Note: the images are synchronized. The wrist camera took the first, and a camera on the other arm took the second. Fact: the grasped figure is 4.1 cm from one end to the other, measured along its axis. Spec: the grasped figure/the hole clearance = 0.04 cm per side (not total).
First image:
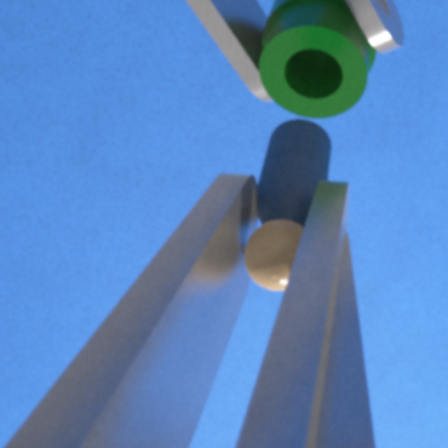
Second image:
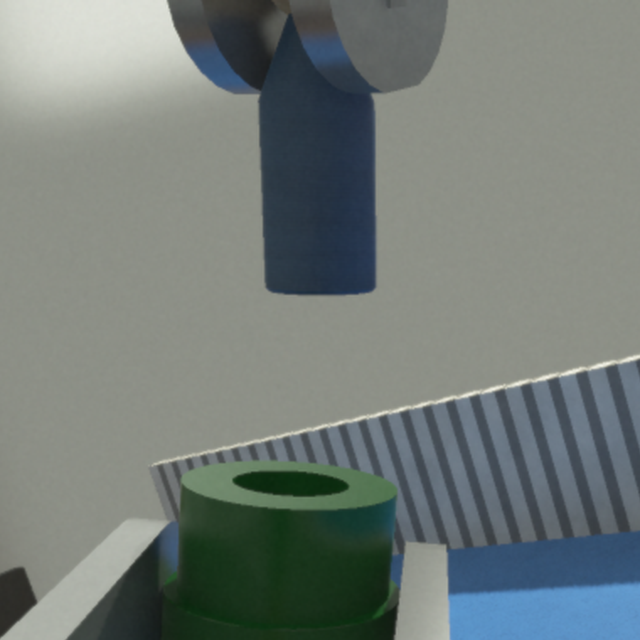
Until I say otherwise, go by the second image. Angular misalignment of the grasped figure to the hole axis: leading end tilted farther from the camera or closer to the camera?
Farther

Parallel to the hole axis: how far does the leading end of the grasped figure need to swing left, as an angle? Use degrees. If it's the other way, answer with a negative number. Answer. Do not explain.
+5

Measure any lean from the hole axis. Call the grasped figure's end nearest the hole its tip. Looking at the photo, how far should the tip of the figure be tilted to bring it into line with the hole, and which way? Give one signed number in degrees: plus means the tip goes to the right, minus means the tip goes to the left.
-5°

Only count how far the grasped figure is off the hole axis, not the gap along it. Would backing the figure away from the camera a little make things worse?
Yes

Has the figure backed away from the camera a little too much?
Yes
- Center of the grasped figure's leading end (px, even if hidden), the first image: (300, 144)
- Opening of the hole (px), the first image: (313, 74)
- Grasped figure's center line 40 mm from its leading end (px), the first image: (276, 276)
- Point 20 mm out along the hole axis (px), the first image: (302, 124)
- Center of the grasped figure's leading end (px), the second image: (321, 291)
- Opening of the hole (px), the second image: (291, 482)
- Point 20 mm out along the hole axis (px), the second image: (301, 313)
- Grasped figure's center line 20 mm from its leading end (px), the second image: (317, 110)
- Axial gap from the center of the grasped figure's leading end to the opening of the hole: 22.7 mm
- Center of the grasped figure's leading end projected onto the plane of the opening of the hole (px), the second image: (309, 479)
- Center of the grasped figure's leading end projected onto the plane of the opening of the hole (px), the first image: (313, 86)
